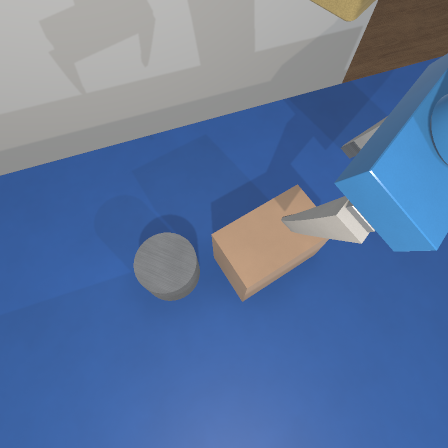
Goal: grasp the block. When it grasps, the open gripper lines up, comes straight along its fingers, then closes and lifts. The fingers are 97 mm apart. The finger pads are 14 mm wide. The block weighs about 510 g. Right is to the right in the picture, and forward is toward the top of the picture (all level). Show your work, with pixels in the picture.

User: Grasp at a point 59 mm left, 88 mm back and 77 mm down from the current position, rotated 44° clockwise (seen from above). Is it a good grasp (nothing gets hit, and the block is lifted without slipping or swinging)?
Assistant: Open fingertips: [205, 300] and [296, 290]
Their height above the table: 40 mm
Way in: clear.
The fingers overlap it by 12 mm from their tips.
They only catch its edge, so the first finger pushes it aside.
Answer: No
